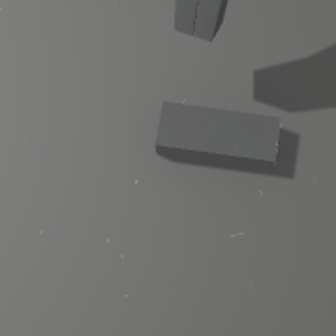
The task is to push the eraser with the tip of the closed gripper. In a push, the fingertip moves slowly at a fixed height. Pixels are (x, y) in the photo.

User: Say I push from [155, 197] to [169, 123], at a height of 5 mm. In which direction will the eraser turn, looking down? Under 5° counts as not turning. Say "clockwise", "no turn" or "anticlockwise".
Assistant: clockwise
